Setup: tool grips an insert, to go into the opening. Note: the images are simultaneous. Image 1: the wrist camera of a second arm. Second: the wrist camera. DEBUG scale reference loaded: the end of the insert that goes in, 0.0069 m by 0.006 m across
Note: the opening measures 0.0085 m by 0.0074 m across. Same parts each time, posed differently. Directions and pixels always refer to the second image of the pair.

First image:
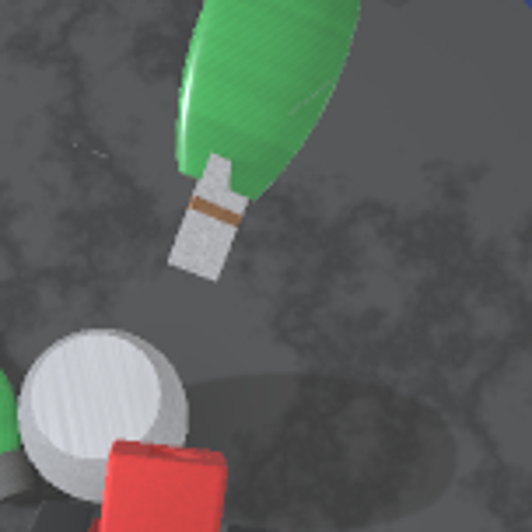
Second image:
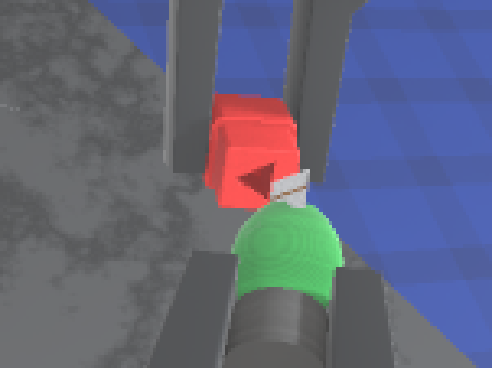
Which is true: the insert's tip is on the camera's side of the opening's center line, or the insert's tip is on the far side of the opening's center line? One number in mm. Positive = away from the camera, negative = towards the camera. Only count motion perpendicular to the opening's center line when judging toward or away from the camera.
-9.2
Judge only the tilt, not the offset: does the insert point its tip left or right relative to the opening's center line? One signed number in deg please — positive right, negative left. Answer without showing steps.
12
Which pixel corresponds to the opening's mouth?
(259, 180)
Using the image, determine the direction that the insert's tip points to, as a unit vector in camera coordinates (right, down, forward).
[0.11, -0.44, 0.89]
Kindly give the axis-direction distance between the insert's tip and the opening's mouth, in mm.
23.1 mm

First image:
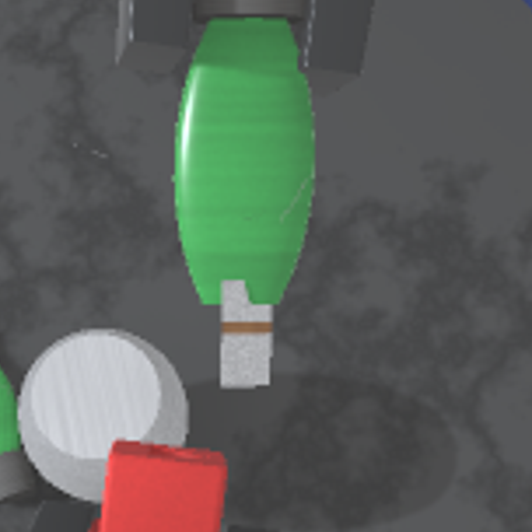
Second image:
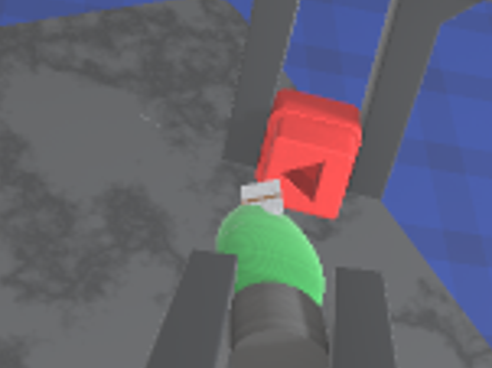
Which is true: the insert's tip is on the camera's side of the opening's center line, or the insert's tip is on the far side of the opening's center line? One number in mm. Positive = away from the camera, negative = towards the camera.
-0.6
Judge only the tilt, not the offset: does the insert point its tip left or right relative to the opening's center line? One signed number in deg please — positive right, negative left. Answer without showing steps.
-6
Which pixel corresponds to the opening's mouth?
(305, 179)
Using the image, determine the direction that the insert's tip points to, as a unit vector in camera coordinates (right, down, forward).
[-0.02, -0.40, 0.92]
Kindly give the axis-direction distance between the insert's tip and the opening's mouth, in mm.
9.7 mm

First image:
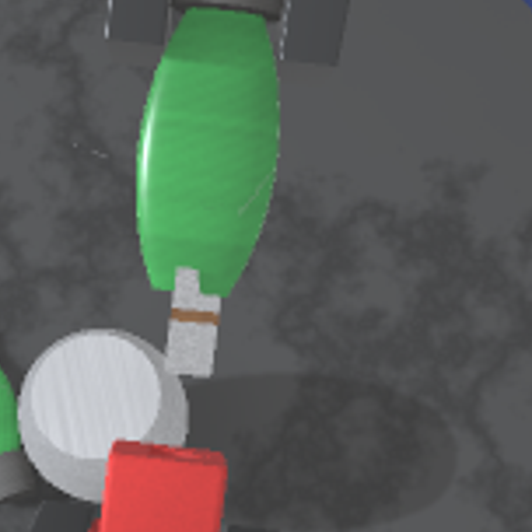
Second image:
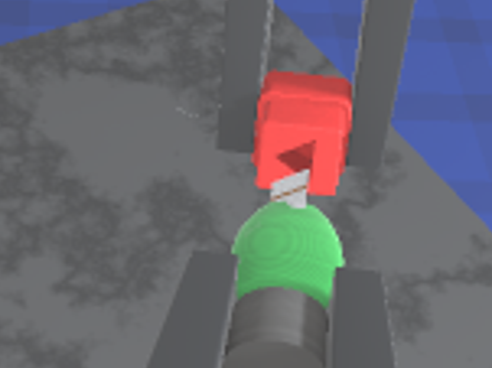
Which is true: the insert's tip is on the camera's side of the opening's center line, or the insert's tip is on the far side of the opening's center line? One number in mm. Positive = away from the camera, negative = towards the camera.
0.1
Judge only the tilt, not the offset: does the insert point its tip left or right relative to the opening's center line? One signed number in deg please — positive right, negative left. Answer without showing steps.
0
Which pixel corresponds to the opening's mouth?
(298, 160)
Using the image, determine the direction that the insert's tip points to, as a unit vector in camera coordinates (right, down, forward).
[0.11, -0.44, 0.89]
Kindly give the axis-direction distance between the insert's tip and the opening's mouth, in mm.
10.3 mm

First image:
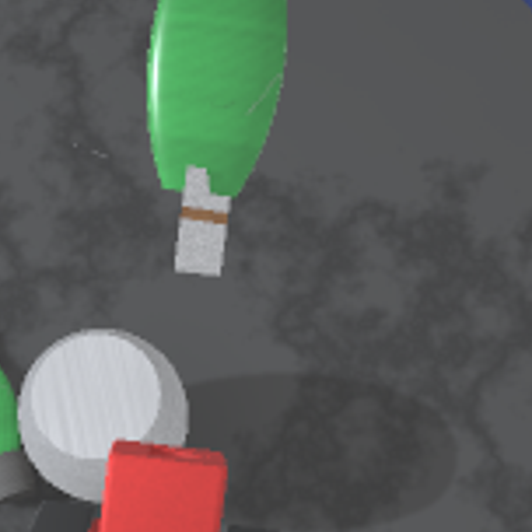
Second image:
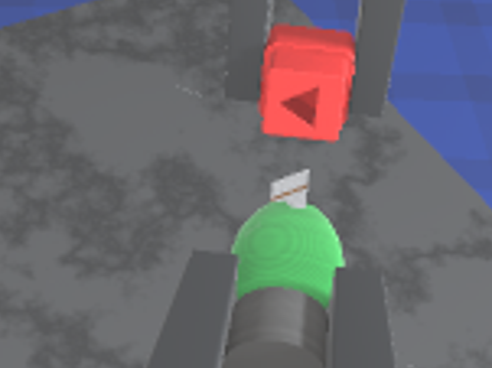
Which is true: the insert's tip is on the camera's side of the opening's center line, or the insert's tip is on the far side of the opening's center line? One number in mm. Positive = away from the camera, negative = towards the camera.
5.7
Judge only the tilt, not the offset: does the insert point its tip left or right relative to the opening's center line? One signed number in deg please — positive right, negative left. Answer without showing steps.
0
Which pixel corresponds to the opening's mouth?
(303, 106)
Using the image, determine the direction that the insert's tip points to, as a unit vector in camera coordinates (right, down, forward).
[0.11, -0.44, 0.89]
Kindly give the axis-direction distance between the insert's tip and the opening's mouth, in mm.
22.9 mm
